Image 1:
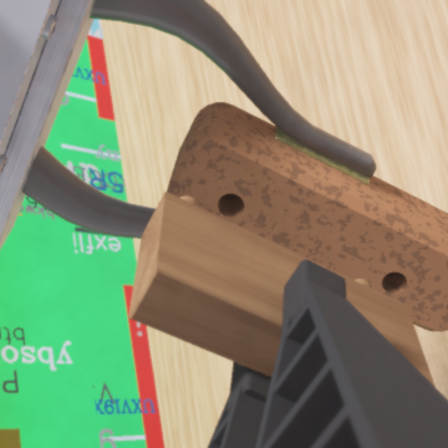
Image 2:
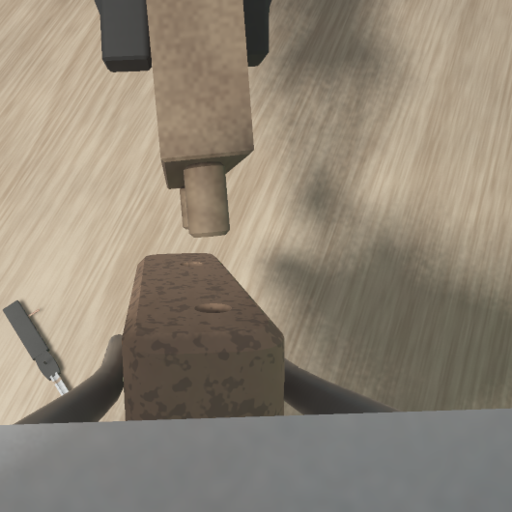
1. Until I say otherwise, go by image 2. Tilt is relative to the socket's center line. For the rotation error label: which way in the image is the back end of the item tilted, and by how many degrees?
Left, 4°

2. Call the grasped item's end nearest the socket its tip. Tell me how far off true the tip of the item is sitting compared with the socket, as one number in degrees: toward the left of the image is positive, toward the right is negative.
-4°

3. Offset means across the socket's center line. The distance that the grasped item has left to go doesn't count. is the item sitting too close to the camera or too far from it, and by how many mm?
too close to the camera, 10.2 mm

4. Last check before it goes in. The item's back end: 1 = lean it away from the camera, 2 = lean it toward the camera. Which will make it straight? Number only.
2

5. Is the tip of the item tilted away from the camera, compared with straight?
No

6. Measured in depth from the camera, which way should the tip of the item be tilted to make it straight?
Away from the camera
